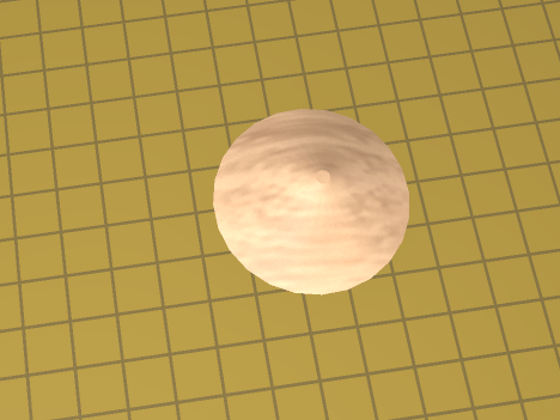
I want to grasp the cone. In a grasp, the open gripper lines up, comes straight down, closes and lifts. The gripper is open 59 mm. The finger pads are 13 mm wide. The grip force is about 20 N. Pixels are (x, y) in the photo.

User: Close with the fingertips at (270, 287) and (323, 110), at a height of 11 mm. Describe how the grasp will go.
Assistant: It slips out of the fingers as they lift.
